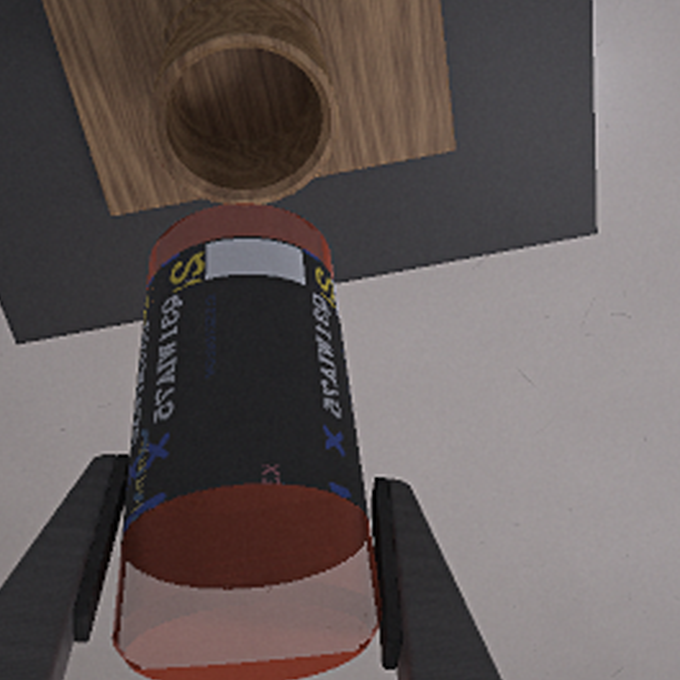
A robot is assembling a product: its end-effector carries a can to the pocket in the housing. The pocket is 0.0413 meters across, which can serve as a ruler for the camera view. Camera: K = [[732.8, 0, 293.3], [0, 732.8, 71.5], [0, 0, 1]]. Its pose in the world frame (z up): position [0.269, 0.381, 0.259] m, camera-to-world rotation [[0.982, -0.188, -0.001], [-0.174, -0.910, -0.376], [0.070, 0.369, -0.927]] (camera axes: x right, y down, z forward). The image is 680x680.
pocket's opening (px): (244, 124)
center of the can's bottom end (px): (240, 258)
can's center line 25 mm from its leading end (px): (243, 363)
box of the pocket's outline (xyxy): [164, 50, 323, 193]
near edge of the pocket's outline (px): (243, 49)
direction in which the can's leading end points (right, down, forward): [-0.08, -0.60, 0.80]
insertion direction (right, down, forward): [-0.07, -0.37, 0.93]
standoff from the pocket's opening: 37.3 mm
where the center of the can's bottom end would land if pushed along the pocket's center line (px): (240, 173)
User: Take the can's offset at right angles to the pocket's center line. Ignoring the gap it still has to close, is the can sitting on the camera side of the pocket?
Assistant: No
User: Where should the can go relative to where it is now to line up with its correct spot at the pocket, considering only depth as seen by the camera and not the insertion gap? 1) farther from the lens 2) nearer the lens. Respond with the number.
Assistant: 2
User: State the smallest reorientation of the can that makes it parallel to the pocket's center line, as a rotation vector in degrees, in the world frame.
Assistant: [-15, 2, 0]
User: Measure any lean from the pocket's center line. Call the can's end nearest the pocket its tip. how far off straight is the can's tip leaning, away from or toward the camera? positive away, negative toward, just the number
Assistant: -15.1°
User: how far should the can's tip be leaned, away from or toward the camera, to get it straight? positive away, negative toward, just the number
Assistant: +15.1°
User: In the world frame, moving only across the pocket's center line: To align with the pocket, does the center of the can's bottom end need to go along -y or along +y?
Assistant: +y
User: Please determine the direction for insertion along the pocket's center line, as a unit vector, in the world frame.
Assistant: [0.00, 0.00, -1.00]
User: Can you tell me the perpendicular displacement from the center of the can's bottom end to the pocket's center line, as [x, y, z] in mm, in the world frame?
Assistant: [4.0, 14.0, 0.0]
